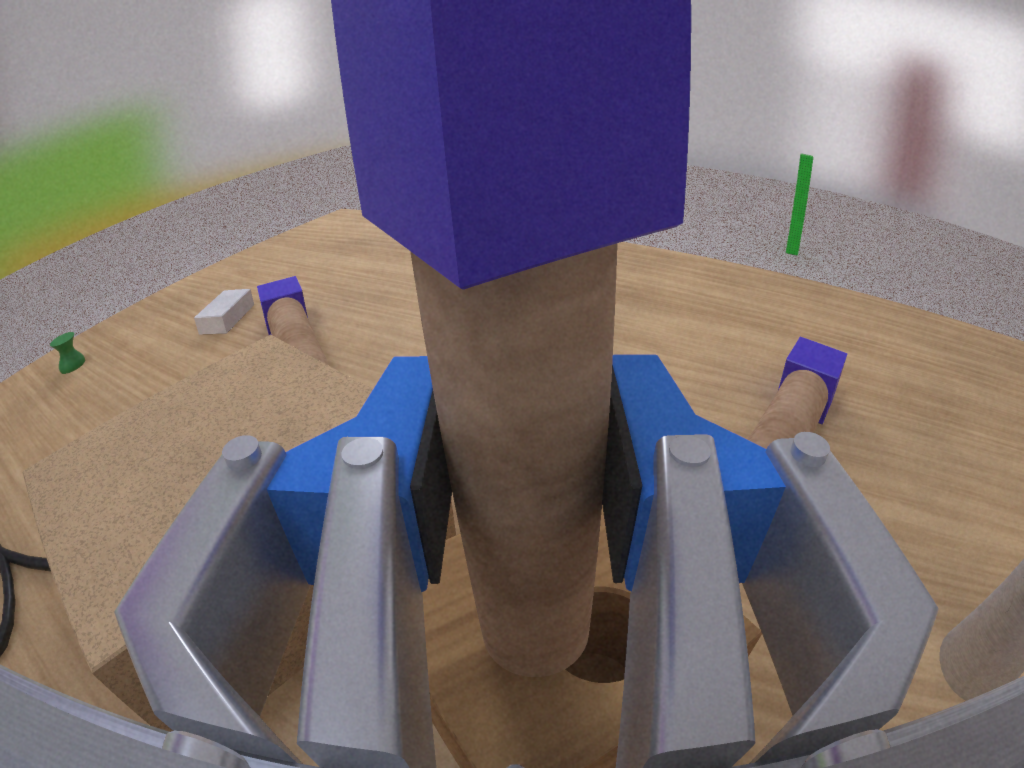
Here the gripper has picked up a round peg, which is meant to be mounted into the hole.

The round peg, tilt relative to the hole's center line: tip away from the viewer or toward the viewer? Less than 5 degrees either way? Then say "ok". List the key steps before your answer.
Tip at [535, 629]
50 mm back along its center line: [526, 460]
If it were straight, that would be at [539, 447]
The difference has a component of 13.3 px toward the viewer
At about 4.6 px/mm, that's 13.3 / 4.6 = 2.9 mm
Its tail end leans asin(2.9 / 50) = 3° that way, so its tip points away from the viewer
Answer: ok
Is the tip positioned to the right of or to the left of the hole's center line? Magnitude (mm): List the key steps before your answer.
Tip at [535, 629], hole at [603, 633]
Gap along the axis ≈ 0.9 mm
Pushed straight in, it lands at [535, 631]
Its miss has a component of 67.2 px to the left
Scale that way ≈ 4.77 px/mm
Offset = 67.2 / 4.77 = 14.1 mm
Answer: left, 14.1 mm
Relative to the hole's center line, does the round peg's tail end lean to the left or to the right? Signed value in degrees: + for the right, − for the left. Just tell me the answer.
-2
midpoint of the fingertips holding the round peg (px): [525, 404]
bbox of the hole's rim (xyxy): [548, 589, 657, 681]
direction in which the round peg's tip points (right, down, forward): [0.06, 0.81, 0.59]
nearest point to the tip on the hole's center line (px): [603, 631]
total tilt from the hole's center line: 4 degrees
